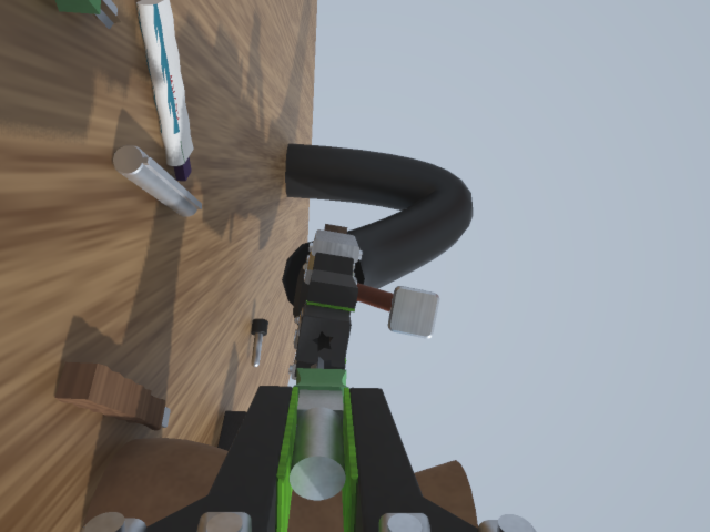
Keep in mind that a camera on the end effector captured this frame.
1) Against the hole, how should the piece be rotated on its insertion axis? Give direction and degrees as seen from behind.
Clockwise 7.0°
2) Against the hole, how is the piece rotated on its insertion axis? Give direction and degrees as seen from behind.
Anticlockwise 7.0°
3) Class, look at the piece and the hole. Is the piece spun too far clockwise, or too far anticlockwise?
anticlockwise
